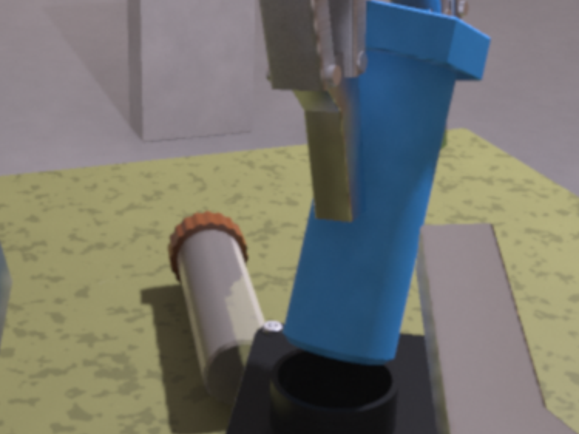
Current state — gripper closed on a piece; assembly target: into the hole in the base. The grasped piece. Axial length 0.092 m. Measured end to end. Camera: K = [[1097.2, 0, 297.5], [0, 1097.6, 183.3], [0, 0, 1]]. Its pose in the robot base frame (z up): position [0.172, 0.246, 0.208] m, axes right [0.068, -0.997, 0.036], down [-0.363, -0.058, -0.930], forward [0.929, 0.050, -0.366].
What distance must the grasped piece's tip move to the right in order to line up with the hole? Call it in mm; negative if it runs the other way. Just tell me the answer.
-0.1
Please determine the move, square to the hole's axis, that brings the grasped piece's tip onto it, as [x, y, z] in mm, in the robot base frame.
[0.0, 0.1, 0.0]
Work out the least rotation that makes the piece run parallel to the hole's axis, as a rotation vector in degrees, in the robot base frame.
[-9, -22, 0]
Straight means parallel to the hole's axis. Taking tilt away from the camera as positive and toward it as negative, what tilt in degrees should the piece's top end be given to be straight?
-22°
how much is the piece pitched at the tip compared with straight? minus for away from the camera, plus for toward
+22°
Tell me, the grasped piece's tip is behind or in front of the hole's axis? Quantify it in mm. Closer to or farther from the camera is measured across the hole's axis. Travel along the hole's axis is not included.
0.0 mm
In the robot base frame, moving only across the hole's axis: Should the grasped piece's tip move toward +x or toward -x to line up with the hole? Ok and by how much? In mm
0.0 mm
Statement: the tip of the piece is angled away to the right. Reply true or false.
false
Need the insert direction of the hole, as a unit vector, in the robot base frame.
[0.00, 0.00, -1.00]
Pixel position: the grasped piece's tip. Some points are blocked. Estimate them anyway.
(336, 351)
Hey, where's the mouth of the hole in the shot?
(334, 376)
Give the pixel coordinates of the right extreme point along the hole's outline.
(392, 380)
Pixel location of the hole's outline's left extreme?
(277, 372)
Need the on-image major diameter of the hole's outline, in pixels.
115 px
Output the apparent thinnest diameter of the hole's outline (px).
61 px
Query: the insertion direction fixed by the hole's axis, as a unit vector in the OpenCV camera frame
[-0.04, 0.93, 0.37]
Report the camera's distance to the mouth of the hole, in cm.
30.5 cm
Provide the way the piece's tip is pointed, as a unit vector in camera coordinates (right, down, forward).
[-0.22, 0.98, 0.00]
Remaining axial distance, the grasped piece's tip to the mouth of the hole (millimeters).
7.9 mm
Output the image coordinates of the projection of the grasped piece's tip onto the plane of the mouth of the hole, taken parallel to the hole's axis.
(335, 376)
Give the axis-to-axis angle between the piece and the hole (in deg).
24°
